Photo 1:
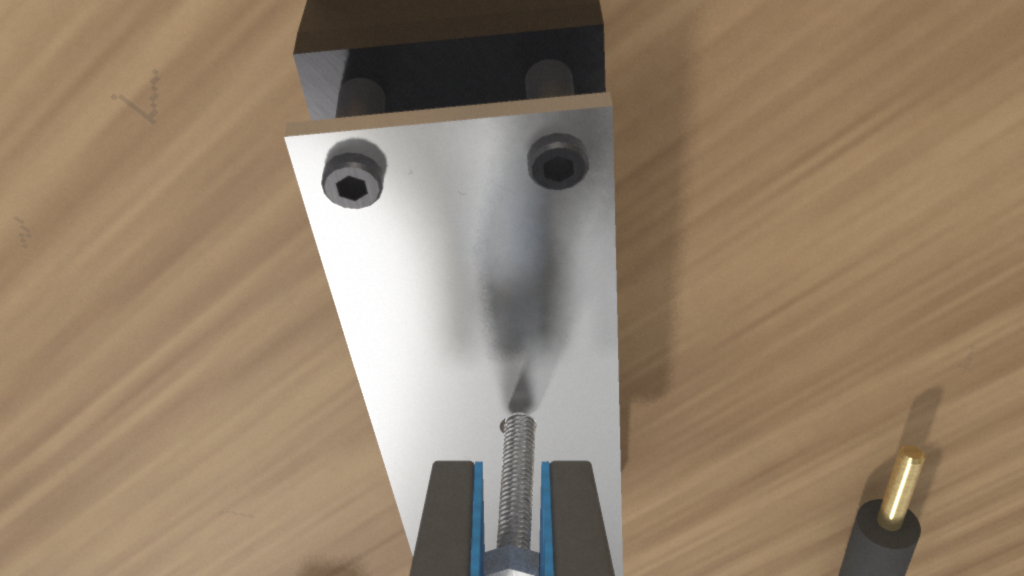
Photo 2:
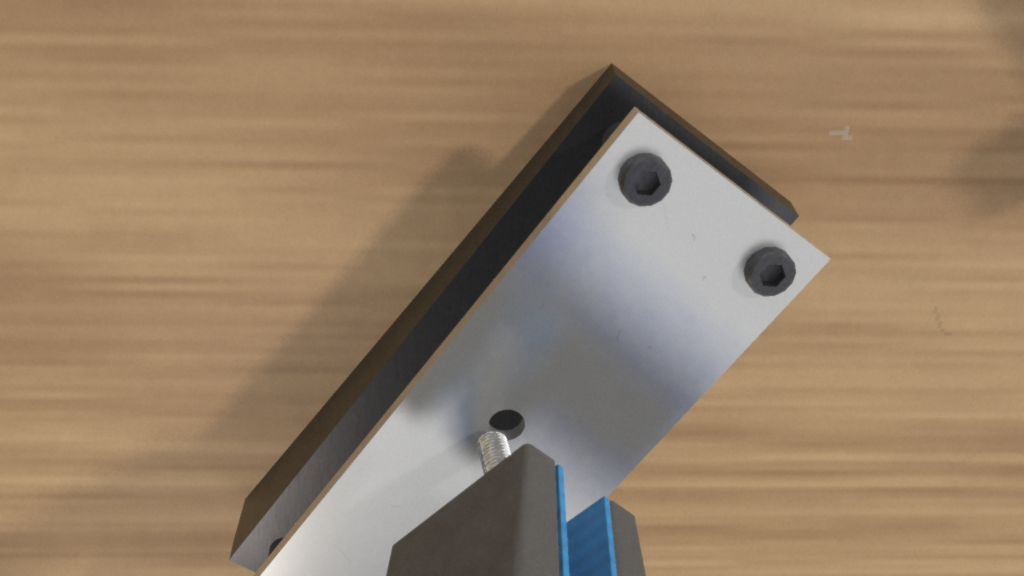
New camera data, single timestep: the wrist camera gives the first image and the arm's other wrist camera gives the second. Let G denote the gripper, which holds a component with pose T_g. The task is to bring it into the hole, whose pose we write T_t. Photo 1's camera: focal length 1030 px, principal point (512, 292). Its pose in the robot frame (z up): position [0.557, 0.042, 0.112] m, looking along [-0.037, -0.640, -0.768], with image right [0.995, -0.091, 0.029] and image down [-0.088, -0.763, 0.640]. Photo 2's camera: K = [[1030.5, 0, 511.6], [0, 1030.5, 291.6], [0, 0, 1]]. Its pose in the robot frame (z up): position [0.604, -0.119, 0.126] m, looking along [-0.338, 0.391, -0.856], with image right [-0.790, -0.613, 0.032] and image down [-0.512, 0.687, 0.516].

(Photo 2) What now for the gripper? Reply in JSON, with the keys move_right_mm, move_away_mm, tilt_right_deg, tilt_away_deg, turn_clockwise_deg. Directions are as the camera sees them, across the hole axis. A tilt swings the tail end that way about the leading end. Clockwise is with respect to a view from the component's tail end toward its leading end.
{"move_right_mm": 2.2, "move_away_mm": -1.6, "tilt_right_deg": -5, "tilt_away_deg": -3, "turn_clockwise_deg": 0}
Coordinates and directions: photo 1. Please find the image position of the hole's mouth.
(518, 426)
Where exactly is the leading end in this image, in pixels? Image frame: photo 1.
(520, 421)
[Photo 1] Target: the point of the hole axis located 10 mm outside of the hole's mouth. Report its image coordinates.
(521, 492)
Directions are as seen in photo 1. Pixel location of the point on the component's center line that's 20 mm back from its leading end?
(512, 567)
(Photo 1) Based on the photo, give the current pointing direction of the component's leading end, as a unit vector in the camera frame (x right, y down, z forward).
[0.05, -0.73, 0.68]
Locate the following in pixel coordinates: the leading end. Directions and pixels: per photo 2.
(492, 443)
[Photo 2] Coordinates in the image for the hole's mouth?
(506, 425)
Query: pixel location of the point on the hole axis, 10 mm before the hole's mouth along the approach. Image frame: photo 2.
(514, 472)
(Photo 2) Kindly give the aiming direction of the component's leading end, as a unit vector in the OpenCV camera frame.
[-0.18, -0.47, 0.86]
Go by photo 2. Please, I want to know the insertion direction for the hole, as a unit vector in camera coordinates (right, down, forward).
[-0.09, -0.44, 0.89]
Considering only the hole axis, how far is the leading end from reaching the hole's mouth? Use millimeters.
1.2 mm
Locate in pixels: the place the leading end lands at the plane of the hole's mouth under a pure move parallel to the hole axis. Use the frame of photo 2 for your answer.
(491, 437)
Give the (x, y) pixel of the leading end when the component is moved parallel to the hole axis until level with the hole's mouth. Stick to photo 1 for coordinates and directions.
(520, 413)
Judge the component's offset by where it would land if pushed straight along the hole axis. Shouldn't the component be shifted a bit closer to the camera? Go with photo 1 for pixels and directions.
No
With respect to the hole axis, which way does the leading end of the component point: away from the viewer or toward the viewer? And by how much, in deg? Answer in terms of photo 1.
Toward, 1 degree
